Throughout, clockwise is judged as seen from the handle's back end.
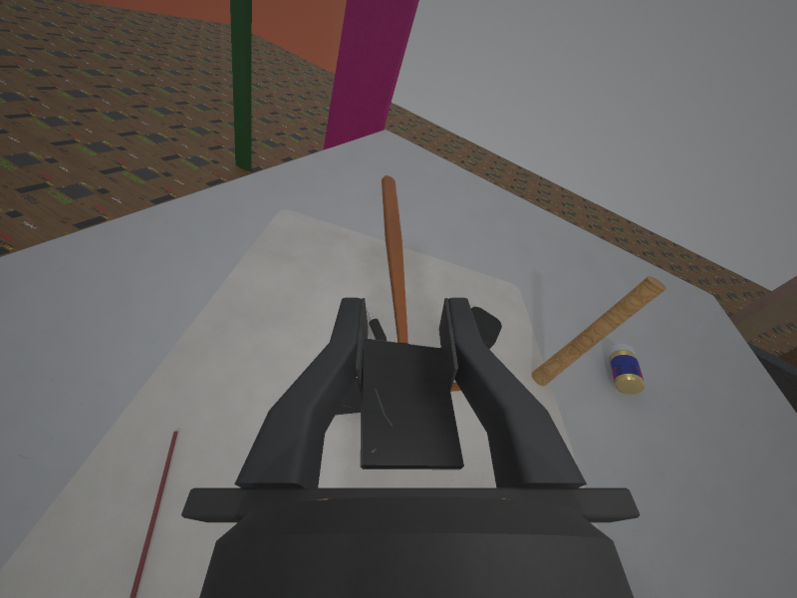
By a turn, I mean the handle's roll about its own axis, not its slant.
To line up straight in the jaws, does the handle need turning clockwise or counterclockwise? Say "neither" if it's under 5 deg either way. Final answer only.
Counterclockwise

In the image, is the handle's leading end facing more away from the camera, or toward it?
Away
